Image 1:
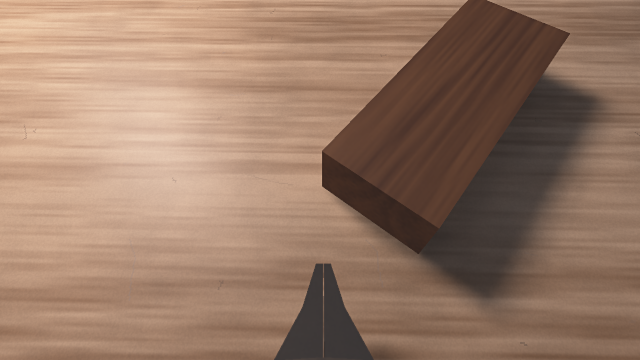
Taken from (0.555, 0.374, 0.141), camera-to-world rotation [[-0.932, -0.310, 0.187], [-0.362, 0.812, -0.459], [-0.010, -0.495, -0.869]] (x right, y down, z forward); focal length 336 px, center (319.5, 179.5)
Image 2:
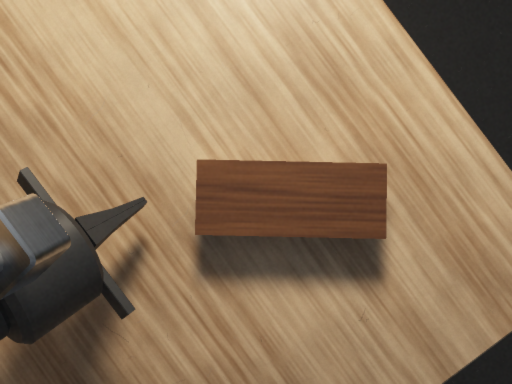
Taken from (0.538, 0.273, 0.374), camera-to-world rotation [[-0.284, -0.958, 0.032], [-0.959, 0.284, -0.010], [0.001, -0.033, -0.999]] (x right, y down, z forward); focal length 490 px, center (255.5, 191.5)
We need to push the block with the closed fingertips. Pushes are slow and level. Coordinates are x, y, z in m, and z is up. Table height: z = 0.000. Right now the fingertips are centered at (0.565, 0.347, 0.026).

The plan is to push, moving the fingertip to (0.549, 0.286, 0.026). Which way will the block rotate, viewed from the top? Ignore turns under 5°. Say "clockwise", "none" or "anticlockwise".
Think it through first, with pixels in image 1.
The push goes from (323, 273) to (411, 150).
In image 1, it goes mostly up.
The center of mass is at (449, 108). Projected to the push's height, it's at (456, 92).
The push's line passes through the center of mass.
Pushing up, through the center of mass, slides it with almost no turn.
Answer: none
